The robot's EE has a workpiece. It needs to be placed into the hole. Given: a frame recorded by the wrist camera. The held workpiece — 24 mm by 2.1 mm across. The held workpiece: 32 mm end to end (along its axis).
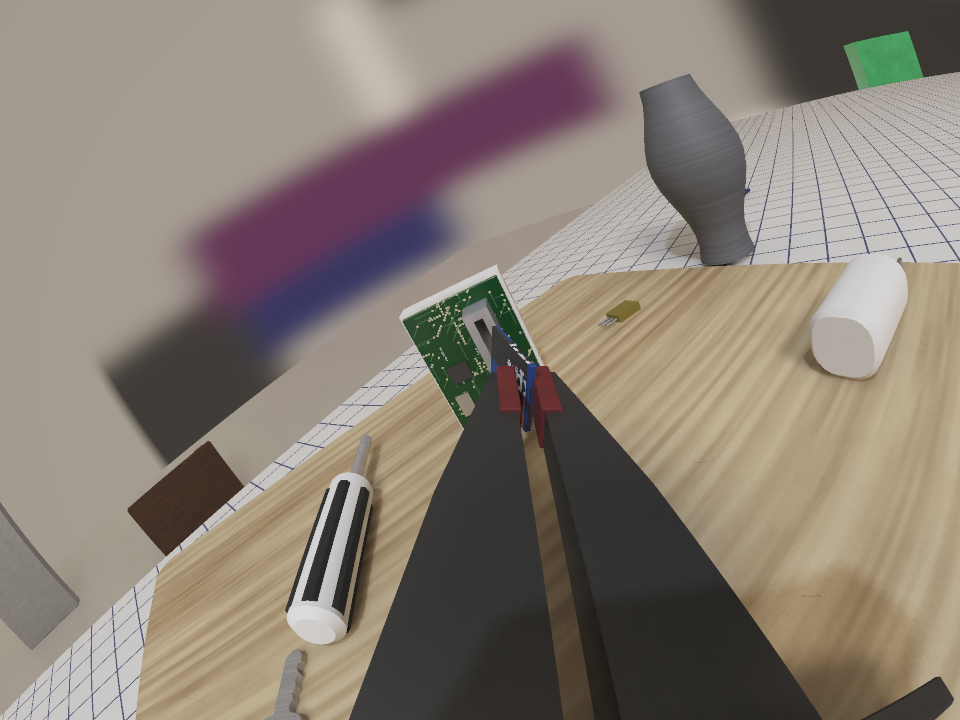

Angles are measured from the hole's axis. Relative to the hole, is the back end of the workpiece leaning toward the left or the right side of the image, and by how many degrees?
Toward the right side, 19 degrees
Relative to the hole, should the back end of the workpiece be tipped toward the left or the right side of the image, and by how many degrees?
Toward the left side, 19 degrees
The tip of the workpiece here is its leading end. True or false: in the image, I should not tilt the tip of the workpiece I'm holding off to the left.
True
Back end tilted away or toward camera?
away
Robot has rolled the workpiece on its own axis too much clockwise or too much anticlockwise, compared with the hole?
clockwise
